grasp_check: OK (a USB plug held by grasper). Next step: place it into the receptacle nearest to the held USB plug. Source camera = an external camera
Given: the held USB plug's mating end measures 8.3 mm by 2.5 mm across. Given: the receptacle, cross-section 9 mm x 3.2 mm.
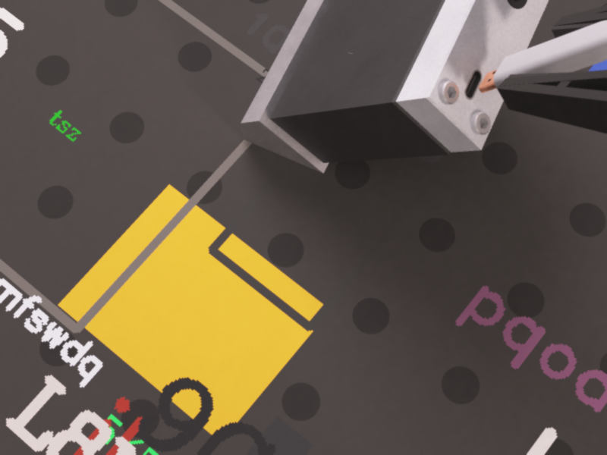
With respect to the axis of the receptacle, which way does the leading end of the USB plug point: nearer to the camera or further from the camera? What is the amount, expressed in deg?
8.4 degrees nearer
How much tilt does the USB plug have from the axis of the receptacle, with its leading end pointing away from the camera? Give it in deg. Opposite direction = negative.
-8.4
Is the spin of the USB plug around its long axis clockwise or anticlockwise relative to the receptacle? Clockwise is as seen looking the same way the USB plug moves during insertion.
clockwise
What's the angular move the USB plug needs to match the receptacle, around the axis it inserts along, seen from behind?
15.2 degrees counterclockwise
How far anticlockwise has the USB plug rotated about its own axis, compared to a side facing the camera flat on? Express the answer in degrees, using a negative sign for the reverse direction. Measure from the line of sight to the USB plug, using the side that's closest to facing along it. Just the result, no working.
25.5
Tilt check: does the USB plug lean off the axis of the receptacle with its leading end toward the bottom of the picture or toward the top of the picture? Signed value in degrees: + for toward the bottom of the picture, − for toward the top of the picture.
9.7
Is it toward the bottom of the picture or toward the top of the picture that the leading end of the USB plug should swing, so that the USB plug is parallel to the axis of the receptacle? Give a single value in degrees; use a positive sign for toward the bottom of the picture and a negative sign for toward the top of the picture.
-9.7
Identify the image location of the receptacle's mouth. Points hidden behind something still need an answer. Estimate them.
[473, 84]
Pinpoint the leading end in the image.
[484, 83]
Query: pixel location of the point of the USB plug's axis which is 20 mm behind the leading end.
[543, 62]
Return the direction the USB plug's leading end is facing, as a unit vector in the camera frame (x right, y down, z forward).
[-0.67, 0.18, 0.72]
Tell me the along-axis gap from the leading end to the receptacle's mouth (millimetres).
4.3
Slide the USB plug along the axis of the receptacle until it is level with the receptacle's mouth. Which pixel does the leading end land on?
[473, 84]
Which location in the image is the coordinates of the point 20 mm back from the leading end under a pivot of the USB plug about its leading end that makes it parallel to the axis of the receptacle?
[539, 75]
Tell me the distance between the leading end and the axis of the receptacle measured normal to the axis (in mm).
0.1
